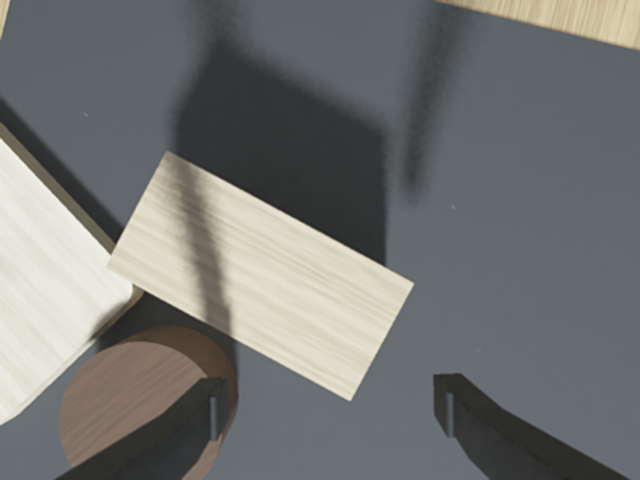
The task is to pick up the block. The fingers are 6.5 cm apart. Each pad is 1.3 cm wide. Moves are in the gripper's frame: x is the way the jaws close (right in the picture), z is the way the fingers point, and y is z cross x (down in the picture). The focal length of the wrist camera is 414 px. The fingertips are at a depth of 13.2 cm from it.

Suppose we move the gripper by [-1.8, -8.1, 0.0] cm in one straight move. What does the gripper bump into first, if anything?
Nothing
